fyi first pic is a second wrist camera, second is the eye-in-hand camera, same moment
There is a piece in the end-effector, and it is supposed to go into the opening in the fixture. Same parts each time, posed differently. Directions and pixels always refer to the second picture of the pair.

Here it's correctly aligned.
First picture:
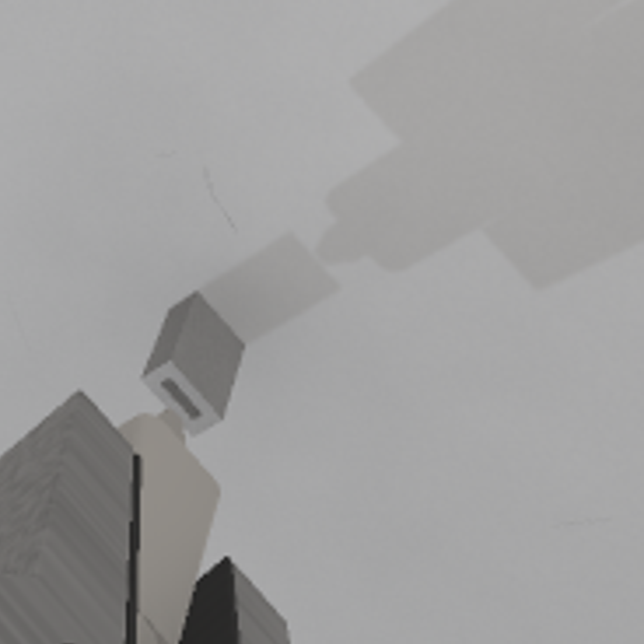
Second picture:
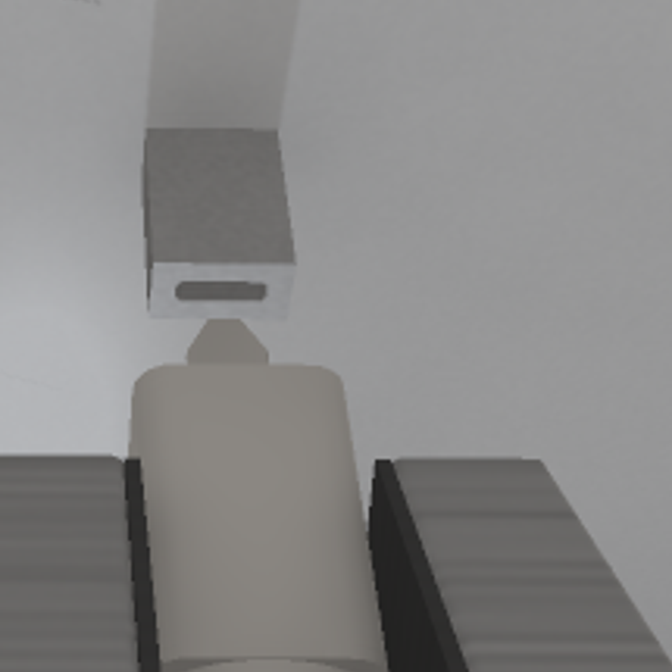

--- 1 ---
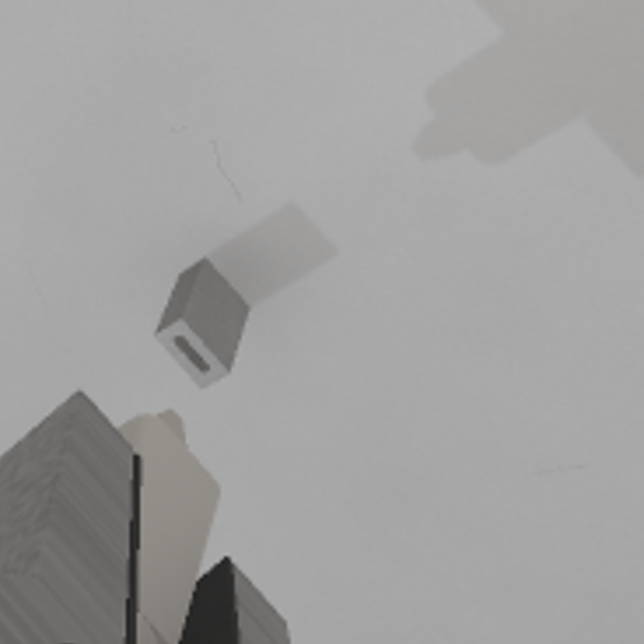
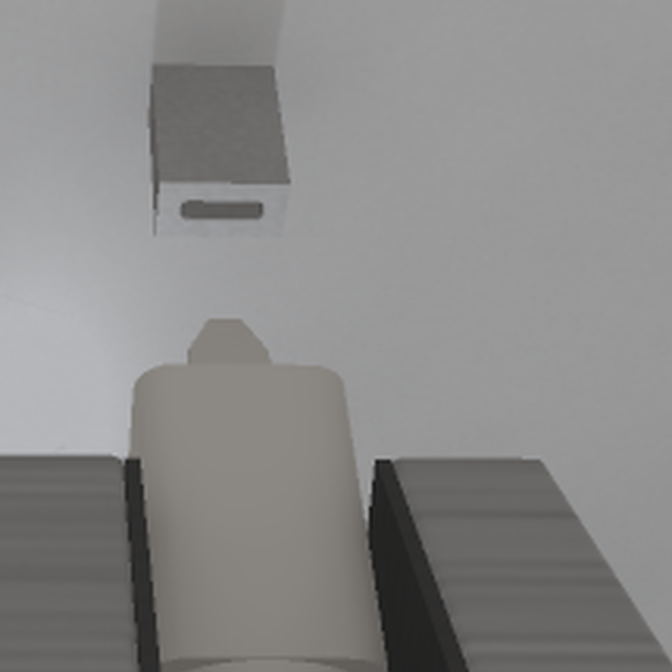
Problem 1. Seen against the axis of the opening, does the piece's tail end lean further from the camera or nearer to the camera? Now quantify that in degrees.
0 deg

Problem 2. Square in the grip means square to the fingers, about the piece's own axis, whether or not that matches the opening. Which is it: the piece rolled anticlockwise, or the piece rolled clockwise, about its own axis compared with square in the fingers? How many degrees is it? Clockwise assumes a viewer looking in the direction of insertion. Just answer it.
0 deg
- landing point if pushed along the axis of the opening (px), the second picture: (211, 176)
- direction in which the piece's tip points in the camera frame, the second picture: [0.00, -0.74, 0.67]
